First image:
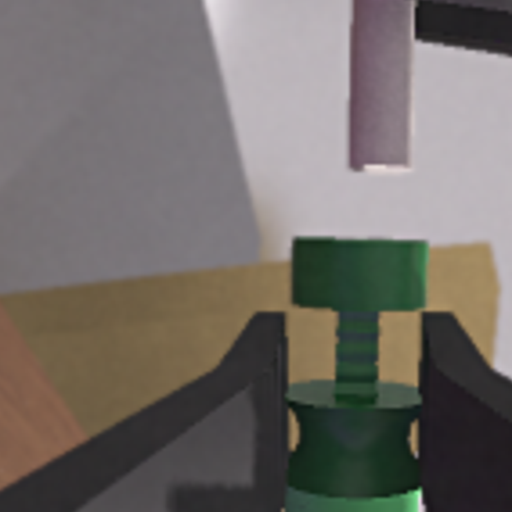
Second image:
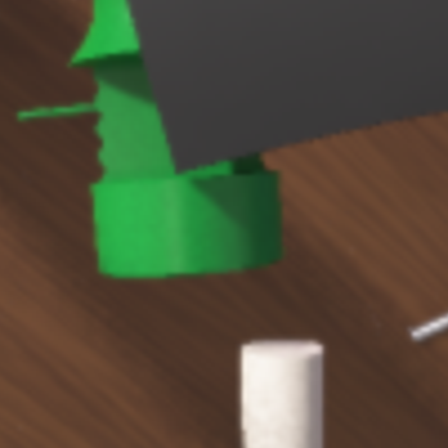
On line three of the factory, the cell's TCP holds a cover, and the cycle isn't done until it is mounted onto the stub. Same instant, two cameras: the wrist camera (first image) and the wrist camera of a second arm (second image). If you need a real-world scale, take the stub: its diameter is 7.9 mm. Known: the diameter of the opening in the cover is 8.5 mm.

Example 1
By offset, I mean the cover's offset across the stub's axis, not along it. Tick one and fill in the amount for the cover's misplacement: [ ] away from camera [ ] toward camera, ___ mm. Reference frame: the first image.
Away from camera, 9 mm
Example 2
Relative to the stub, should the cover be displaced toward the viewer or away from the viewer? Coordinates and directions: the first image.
Toward the viewer
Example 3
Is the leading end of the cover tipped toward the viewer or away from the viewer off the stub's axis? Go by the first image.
toward
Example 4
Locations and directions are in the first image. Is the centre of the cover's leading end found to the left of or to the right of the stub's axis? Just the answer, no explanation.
left
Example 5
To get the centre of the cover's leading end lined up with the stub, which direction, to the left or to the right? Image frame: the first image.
right
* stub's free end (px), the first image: (380, 169)
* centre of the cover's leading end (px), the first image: (360, 238)
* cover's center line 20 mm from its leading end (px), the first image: (355, 389)
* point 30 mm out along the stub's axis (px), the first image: (374, 417)
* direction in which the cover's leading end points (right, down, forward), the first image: [0.03, -0.99, -0.16]
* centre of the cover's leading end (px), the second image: (191, 264)
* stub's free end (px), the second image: (282, 348)
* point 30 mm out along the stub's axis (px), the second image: (282, 37)
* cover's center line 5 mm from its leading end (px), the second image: (188, 213)
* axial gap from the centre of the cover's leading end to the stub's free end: 8 mm
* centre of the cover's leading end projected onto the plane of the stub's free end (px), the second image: (193, 344)
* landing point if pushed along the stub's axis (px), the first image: (361, 177)
